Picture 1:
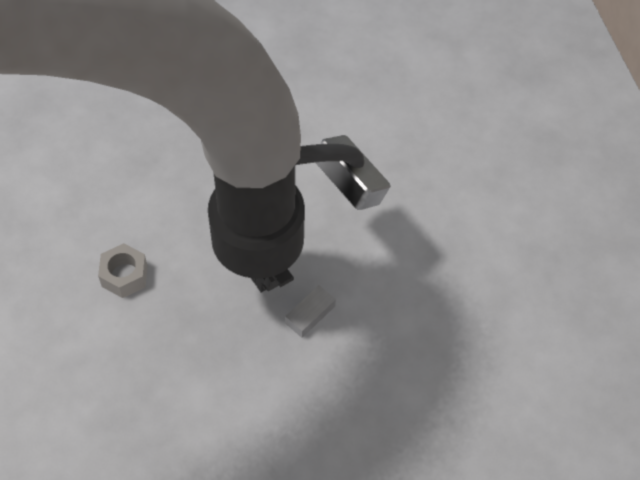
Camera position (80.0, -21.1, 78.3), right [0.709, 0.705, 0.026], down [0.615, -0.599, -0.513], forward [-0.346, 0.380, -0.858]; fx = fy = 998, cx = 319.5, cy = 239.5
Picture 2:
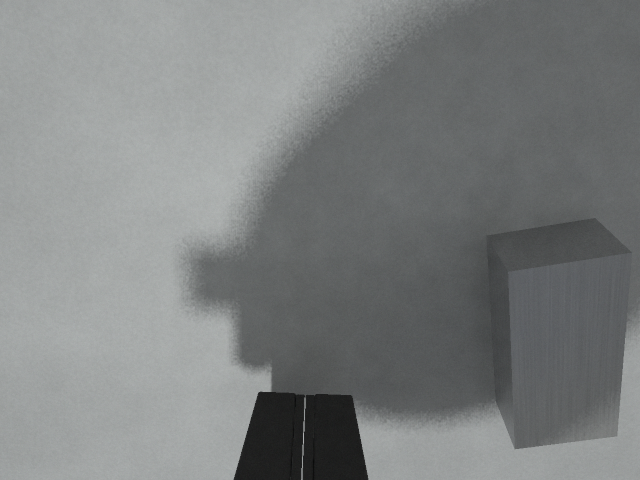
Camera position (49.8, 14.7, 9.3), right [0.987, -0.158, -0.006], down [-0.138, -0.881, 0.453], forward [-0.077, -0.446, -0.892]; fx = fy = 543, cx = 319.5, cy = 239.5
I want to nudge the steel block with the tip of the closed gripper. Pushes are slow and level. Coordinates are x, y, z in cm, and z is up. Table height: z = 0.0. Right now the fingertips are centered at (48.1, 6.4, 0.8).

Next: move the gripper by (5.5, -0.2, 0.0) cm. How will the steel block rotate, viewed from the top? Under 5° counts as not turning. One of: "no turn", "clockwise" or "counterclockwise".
counterclockwise

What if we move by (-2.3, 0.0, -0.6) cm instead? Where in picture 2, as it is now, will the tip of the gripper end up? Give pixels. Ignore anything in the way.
(203, 406)

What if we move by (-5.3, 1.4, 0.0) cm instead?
(43, 393)

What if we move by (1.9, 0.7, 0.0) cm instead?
(388, 377)
